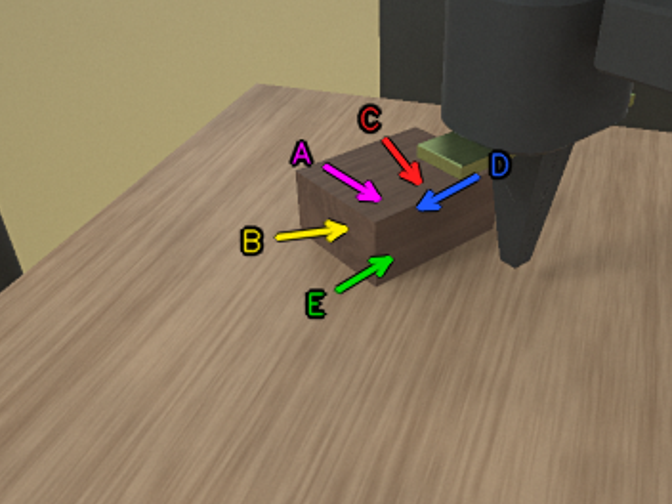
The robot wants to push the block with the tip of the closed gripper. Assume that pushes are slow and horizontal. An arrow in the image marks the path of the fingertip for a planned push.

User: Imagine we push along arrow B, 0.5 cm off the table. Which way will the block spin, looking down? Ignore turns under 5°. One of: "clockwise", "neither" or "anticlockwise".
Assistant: neither
